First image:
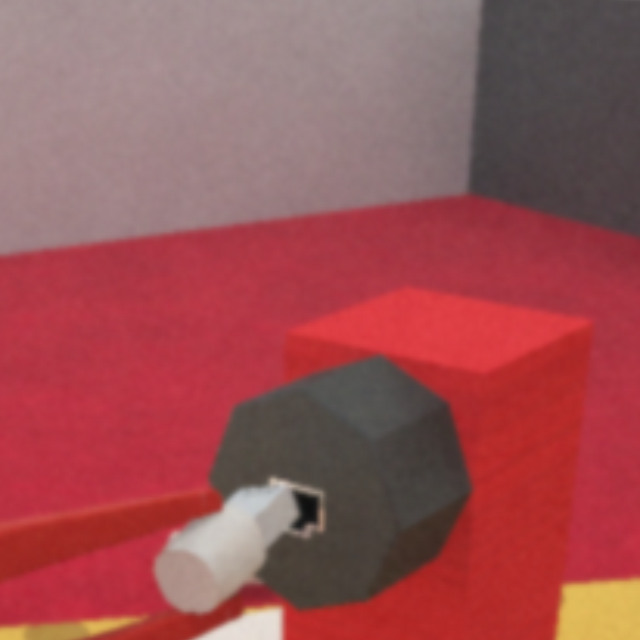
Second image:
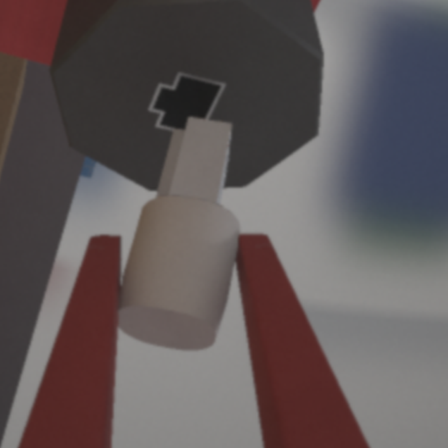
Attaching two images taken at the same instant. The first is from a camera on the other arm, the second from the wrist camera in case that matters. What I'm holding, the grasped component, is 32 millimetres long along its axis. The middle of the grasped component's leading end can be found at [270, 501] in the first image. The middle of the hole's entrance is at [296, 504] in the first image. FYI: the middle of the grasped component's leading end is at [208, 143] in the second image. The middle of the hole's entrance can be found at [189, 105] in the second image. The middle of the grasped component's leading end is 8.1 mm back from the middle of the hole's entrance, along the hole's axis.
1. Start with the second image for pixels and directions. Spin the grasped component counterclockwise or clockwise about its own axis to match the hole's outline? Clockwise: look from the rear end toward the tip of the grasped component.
Clockwise
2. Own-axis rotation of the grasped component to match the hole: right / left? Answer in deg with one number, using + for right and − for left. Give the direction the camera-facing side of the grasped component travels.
17
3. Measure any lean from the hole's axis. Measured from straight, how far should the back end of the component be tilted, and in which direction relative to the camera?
4°, toward the camera
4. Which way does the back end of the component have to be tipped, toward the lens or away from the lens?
Toward the lens
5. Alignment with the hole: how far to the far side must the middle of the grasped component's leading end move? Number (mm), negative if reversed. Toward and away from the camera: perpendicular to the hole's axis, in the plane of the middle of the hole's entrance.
-0.4
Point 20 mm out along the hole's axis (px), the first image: [236, 535]
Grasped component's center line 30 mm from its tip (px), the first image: [192, 575]
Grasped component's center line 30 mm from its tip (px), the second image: [169, 314]
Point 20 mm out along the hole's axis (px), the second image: [188, 200]
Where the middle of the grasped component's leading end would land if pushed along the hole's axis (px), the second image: [208, 107]
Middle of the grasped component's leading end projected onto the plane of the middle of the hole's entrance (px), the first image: [294, 490]
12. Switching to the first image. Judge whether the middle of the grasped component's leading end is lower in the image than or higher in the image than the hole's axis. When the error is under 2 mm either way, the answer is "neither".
Higher
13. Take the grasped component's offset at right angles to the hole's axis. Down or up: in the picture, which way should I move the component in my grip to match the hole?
down
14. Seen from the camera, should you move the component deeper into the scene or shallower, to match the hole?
Deeper
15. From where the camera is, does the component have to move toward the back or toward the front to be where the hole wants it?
back
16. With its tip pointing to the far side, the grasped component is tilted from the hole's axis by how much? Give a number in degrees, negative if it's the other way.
1
